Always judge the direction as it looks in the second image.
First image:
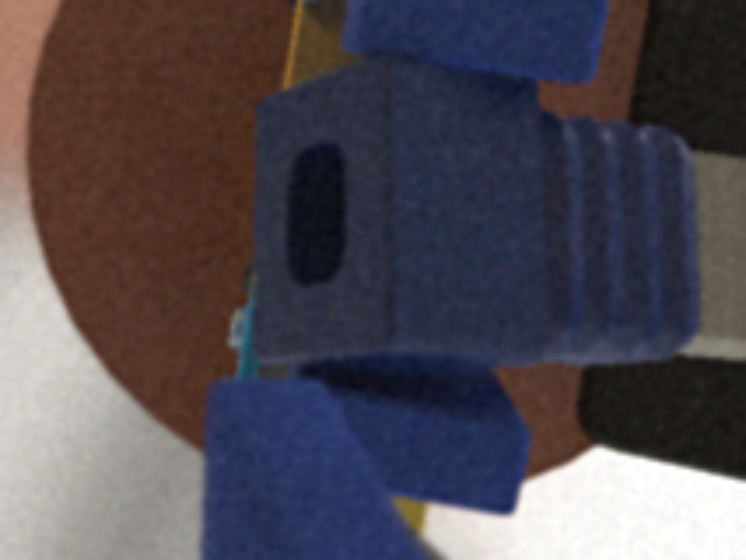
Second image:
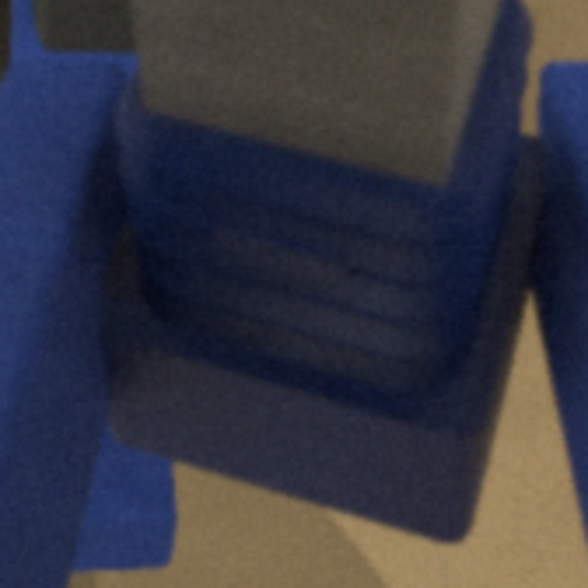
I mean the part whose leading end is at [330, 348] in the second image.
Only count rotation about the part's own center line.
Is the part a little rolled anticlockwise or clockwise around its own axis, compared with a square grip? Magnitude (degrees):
17° clockwise
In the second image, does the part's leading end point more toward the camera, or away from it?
Away
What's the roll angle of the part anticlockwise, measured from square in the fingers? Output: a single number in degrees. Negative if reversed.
-17
